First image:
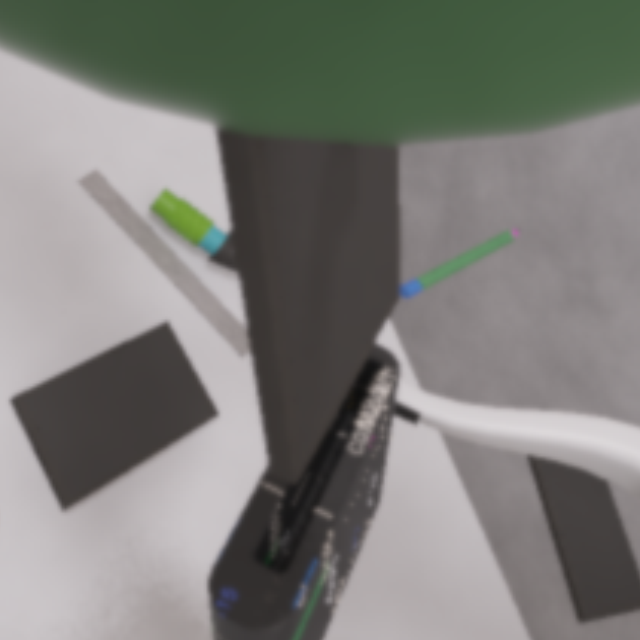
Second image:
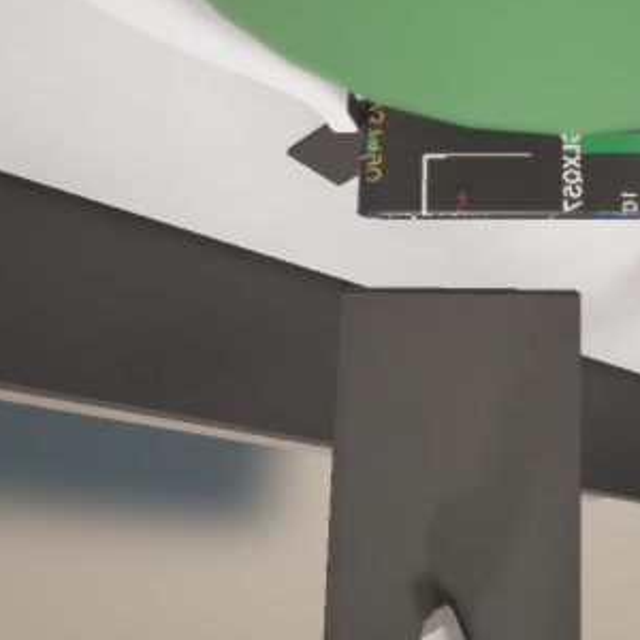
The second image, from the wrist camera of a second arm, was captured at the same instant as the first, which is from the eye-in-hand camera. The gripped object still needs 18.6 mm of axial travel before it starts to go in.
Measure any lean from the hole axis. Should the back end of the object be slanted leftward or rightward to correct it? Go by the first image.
It should be slanted rightward.
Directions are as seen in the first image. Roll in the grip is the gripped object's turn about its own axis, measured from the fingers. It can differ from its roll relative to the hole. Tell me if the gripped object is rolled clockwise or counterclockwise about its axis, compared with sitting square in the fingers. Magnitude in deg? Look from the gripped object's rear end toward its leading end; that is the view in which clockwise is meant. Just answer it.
clockwise, 29°
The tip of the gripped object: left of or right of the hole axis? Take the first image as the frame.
right
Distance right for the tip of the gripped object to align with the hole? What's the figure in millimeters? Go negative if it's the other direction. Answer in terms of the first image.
-2.8
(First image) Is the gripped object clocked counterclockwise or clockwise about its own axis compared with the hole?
clockwise
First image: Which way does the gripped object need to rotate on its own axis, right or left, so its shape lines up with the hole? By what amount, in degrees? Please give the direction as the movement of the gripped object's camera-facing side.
right, 2°
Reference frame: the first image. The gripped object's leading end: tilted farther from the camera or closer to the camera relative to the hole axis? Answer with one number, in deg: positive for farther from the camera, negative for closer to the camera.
-3
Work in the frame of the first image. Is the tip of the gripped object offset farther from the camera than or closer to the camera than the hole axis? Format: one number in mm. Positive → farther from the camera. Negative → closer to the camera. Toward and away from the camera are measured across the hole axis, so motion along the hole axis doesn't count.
8.5
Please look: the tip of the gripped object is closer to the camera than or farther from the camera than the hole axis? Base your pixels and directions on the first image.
farther
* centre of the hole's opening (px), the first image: (323,449)
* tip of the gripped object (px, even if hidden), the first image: (341,376)
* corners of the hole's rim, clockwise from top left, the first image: (356,351), (383,362), (283,572), (251,555)
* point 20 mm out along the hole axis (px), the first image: (327,402)
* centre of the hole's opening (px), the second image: (496,216)
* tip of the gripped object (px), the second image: (461,289)
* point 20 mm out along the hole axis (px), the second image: (496,295)
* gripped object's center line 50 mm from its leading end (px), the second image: (456,496)
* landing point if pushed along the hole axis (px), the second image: (462,216)
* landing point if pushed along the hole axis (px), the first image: (337,420)
